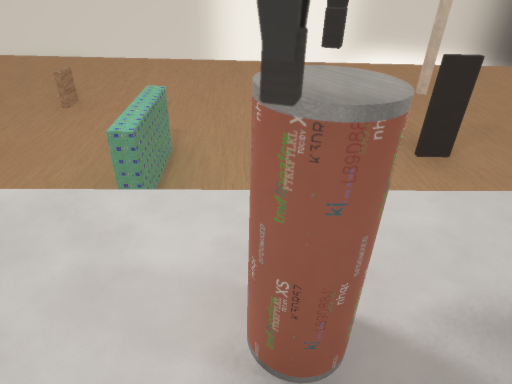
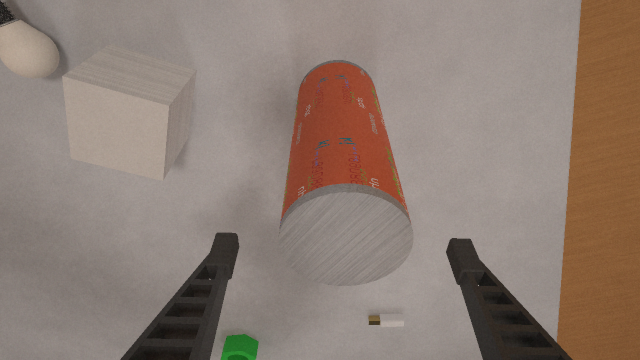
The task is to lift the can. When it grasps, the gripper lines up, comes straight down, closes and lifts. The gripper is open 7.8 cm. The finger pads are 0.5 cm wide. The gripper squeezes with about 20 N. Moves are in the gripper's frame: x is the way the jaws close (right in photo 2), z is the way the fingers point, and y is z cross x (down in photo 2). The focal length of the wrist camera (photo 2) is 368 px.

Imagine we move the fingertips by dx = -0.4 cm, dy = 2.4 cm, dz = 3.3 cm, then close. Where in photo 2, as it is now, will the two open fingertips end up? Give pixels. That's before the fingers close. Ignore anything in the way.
(247, 224) and (409, 228)

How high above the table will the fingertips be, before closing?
10.6 cm

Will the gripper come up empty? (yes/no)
yes
